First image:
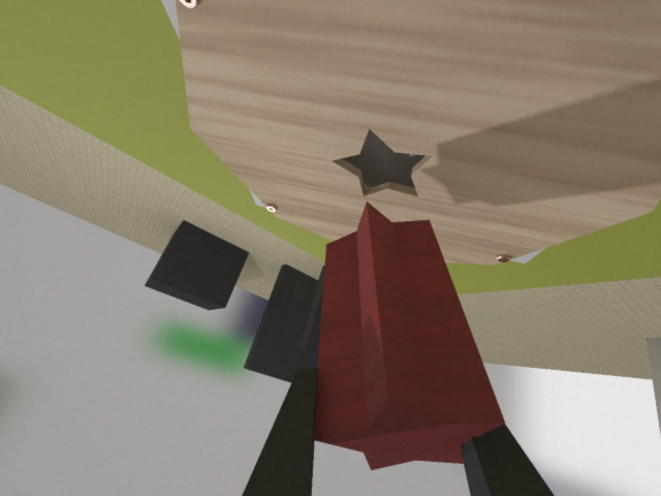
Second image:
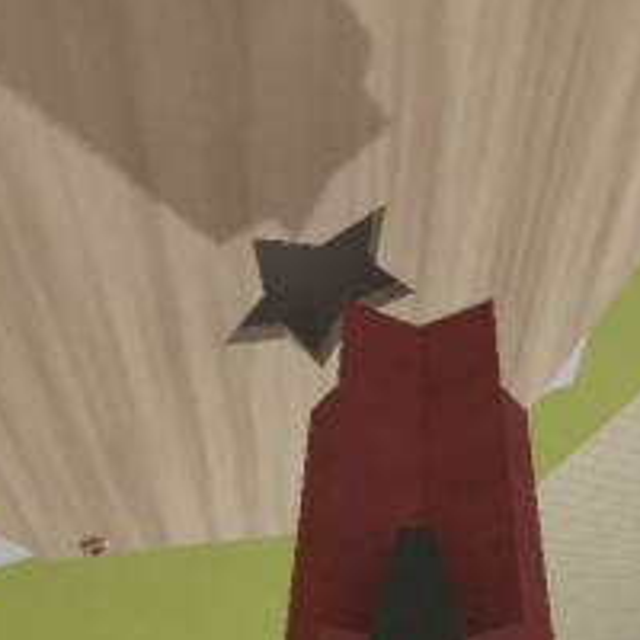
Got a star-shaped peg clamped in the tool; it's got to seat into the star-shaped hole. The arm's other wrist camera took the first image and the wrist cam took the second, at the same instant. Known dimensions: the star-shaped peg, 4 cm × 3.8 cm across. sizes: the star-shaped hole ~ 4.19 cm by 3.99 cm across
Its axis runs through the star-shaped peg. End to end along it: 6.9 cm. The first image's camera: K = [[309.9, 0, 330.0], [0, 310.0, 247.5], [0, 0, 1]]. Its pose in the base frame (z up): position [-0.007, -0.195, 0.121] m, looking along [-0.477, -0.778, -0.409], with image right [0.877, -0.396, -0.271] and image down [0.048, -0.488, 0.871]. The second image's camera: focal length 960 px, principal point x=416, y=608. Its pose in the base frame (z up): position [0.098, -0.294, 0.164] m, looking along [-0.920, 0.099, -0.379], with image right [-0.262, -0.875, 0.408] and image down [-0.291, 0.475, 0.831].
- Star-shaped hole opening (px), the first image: x=381, y=170
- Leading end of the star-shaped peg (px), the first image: x=379, y=245
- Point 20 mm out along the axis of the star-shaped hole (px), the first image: x=371, y=209
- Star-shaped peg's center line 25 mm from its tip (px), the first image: x=386, y=292
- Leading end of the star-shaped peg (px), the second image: x=418, y=382
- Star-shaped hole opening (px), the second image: x=321, y=293
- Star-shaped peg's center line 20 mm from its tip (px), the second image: x=418, y=456
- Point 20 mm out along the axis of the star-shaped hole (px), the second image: x=360, y=368
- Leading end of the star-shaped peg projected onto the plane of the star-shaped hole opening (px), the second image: x=352, y=261
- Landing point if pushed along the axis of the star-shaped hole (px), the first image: x=394, y=182

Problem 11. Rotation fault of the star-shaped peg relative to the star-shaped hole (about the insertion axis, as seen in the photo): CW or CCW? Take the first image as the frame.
CCW

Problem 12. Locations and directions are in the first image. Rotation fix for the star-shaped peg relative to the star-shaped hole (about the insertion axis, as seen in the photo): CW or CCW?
CW

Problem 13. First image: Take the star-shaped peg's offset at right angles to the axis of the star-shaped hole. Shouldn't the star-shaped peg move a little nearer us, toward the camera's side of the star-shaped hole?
Yes

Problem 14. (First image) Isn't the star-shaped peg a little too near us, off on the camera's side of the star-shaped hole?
No

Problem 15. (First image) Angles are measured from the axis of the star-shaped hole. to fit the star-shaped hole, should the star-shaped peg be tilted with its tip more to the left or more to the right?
right

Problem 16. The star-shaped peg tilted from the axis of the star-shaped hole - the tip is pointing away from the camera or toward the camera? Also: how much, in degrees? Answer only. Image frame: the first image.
26° away

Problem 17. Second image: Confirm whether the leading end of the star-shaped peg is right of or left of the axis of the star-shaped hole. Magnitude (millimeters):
8.2 mm right

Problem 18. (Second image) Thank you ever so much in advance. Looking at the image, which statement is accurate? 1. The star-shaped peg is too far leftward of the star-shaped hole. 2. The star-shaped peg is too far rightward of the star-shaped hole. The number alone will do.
2

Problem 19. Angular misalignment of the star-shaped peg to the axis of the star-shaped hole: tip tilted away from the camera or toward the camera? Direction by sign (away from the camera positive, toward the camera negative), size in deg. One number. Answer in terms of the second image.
+23
